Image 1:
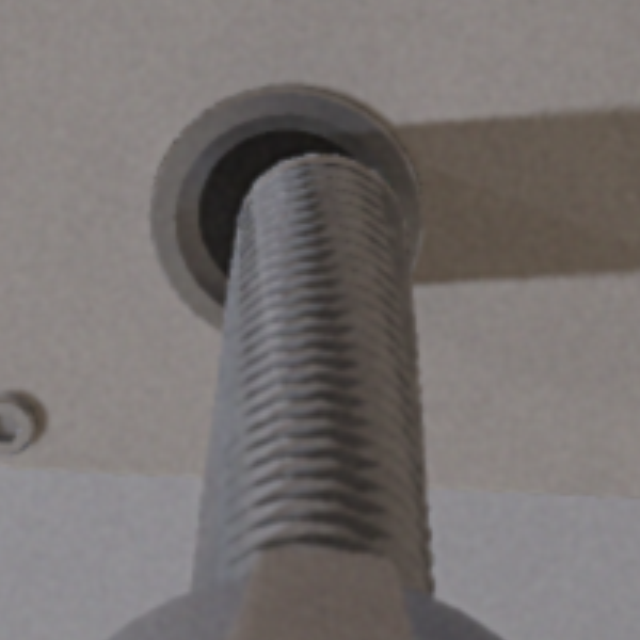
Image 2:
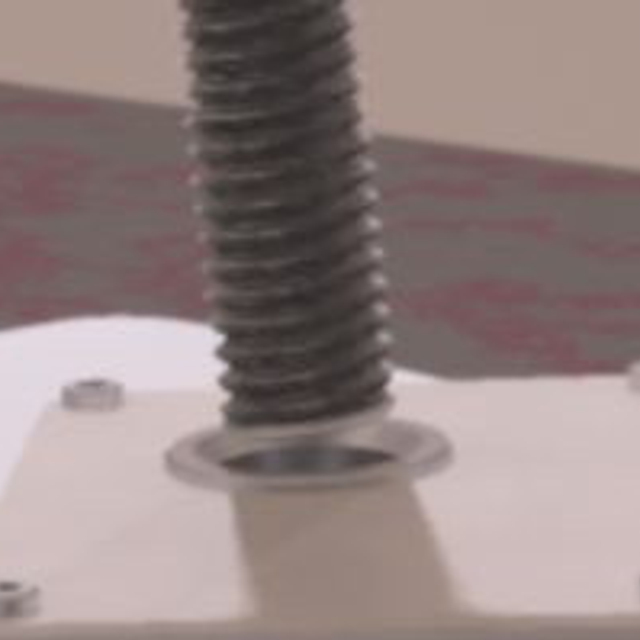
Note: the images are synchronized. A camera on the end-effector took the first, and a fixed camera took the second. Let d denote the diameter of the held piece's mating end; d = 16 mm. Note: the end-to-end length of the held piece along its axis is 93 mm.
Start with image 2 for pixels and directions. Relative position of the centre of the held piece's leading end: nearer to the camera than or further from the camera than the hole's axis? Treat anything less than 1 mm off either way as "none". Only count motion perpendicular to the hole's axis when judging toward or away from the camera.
Nearer
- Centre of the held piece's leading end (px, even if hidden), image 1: (322, 230)
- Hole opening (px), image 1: (286, 222)
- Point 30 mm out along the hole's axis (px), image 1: (279, 340)
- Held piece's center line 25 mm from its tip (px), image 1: (319, 357)
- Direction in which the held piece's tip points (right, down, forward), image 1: [0.01, -0.35, 0.94]
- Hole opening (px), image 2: (307, 445)
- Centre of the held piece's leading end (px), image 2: (309, 419)
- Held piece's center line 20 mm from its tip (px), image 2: (285, 198)
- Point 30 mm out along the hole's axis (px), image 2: (305, 111)
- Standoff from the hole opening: 3.1 mm
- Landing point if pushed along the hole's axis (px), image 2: (309, 453)
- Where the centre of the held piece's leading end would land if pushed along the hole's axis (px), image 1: (322, 219)
